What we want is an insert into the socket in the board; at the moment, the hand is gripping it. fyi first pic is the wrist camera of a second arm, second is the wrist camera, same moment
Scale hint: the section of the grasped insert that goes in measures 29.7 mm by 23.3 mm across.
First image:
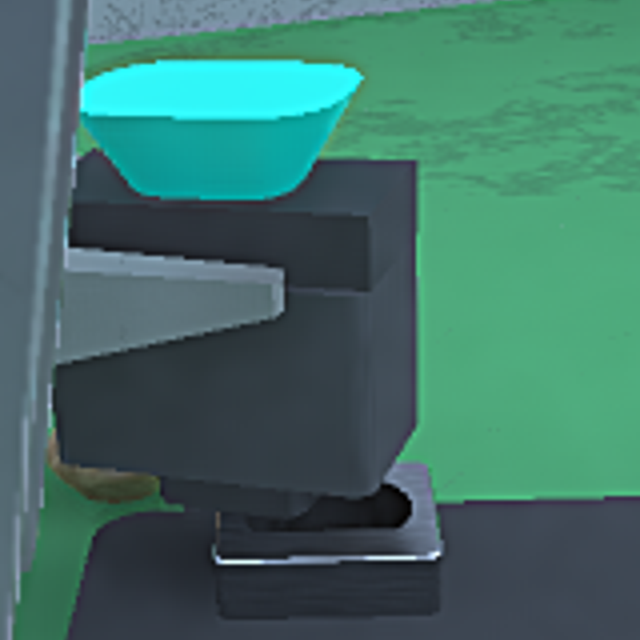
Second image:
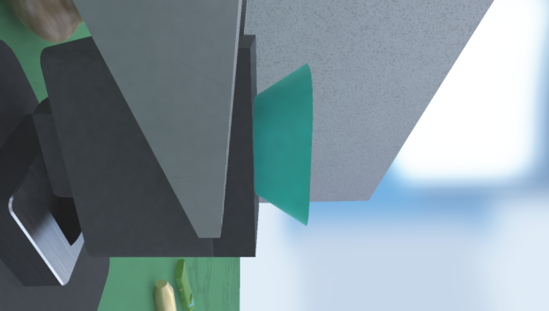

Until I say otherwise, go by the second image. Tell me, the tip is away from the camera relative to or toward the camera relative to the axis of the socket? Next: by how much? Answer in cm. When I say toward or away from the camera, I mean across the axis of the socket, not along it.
Toward, 0.53 cm
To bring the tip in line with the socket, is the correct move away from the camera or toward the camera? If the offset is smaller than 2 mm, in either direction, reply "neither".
Away
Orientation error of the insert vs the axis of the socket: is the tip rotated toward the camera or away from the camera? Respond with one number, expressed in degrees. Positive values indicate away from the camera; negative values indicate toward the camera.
2
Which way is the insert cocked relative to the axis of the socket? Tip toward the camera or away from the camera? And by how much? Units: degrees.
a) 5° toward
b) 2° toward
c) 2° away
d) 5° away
c
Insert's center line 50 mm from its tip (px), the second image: (232, 145)
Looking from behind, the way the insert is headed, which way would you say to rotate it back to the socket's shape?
Counterclockwise.
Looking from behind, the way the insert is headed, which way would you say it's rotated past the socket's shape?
Clockwise.
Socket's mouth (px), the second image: (66, 198)
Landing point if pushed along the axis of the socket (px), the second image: (57, 145)
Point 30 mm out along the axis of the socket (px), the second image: (167, 196)
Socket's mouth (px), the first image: (326, 508)
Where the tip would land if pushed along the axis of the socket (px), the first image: (243, 493)
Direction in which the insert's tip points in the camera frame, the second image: [-1.00, 0.00, 0.00]
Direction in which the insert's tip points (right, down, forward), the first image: [0.08, 0.84, 0.53]
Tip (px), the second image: (59, 145)
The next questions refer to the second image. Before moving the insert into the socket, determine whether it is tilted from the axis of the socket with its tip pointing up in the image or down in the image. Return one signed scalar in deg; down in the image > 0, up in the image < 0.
-1
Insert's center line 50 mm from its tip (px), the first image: (222, 219)
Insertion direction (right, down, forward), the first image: [0.06, 0.87, 0.49]
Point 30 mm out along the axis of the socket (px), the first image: (322, 346)
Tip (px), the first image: (243, 491)
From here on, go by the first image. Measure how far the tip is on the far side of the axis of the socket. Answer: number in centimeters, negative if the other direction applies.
0.75
